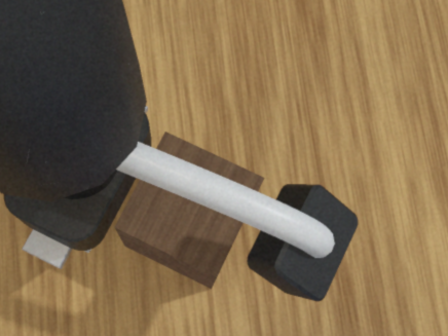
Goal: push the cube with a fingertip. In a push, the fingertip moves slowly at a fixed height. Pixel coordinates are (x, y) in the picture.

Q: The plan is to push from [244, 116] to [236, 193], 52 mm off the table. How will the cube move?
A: It slides, and turns clockwise by about 20° (seen from above).

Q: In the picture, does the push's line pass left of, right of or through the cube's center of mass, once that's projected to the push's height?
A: Right of it

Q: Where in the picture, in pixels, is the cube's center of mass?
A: [189, 214]

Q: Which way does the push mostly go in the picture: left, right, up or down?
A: down
